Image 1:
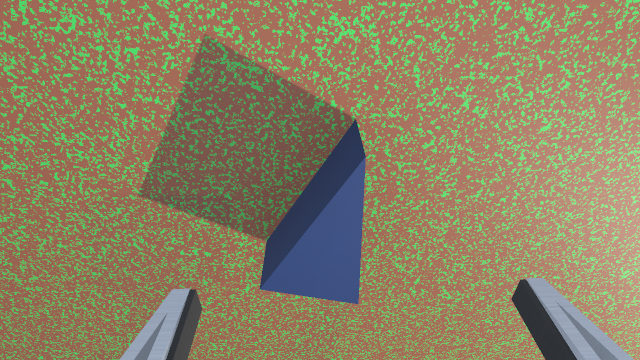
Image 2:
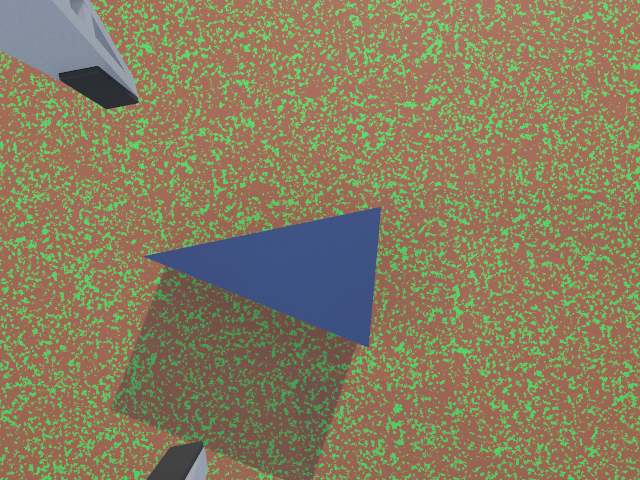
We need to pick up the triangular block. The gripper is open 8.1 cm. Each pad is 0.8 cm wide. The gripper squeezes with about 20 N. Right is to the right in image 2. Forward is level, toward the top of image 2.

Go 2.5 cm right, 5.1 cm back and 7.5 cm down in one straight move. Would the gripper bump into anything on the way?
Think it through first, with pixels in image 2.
Path of the gripper's tip: (154, 274) to (284, 395)
Height above the table: 7.0 cm to -0.5 cm
After 5.9 cm, a finger hits the triangular block at (233, 238).
Answer: Yes.
